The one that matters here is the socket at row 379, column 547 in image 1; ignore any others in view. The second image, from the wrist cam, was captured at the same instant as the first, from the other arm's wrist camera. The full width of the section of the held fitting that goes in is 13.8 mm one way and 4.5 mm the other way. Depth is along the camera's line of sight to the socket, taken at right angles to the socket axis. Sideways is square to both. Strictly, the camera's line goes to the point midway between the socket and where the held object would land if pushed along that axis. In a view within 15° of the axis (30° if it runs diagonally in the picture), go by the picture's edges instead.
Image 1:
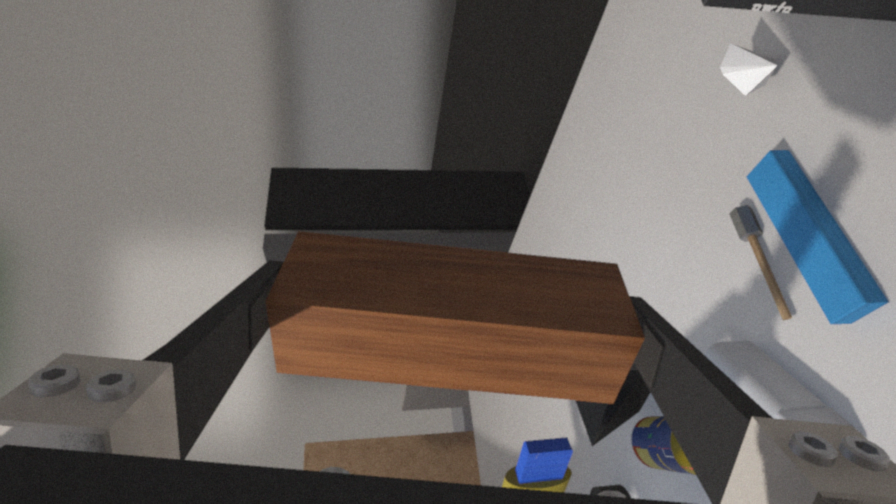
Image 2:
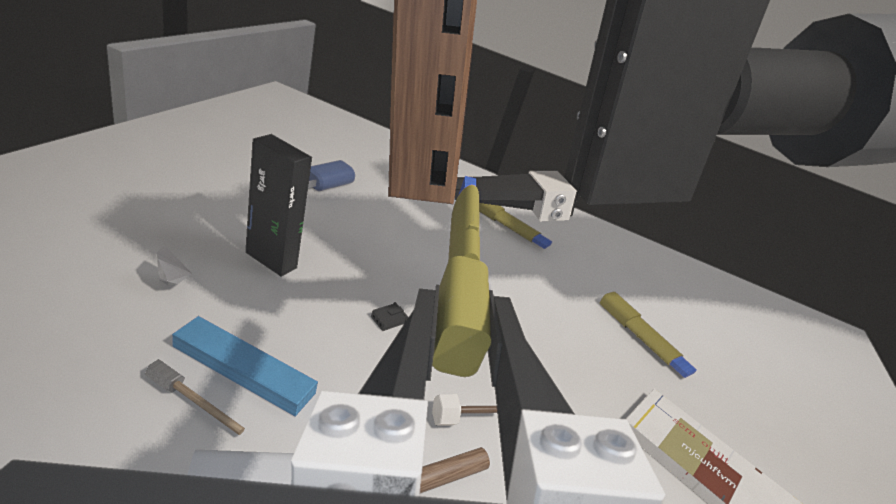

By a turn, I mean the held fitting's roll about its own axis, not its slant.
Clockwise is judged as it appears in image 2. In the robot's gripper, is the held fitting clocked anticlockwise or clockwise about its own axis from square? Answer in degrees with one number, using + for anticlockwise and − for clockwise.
-11
